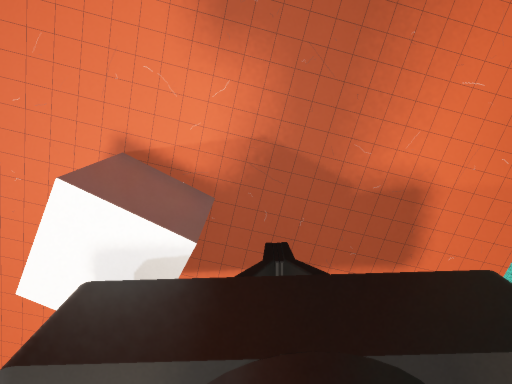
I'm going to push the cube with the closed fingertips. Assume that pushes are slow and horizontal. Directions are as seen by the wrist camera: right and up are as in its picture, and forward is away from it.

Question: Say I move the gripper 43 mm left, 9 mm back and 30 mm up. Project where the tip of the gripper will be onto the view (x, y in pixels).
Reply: [195, 202]

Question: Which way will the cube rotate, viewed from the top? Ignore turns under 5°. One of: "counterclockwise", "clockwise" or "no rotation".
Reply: counterclockwise

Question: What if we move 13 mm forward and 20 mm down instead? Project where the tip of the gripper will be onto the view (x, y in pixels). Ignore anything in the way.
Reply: [275, 283]

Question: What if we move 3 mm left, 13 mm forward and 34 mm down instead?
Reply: [270, 306]

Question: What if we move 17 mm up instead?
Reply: [276, 224]
